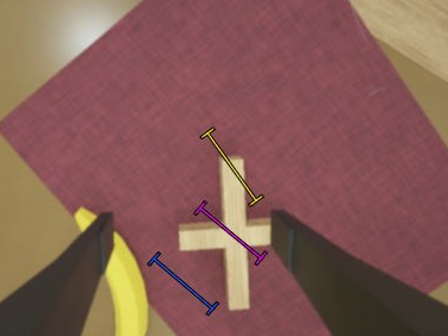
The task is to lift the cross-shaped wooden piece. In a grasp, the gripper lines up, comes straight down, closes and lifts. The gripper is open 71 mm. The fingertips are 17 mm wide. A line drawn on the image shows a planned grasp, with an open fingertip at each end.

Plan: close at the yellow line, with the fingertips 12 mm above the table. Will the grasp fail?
Yes.
